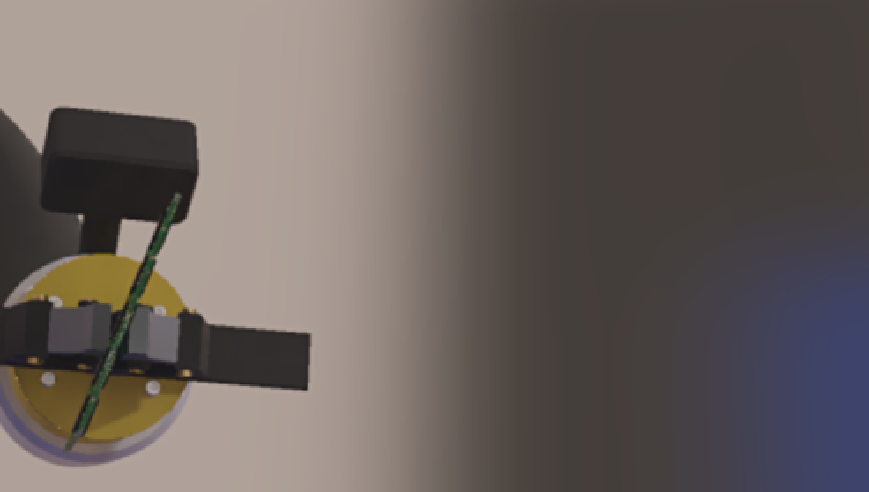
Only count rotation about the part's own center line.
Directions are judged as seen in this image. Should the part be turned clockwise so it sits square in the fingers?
no

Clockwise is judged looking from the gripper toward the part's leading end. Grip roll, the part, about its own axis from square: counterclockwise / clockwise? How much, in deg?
counterclockwise, 18°

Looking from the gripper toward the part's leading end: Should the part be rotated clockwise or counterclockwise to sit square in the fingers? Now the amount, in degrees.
clockwise, 18°

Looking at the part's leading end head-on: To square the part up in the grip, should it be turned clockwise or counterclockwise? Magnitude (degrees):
counterclockwise, 18°
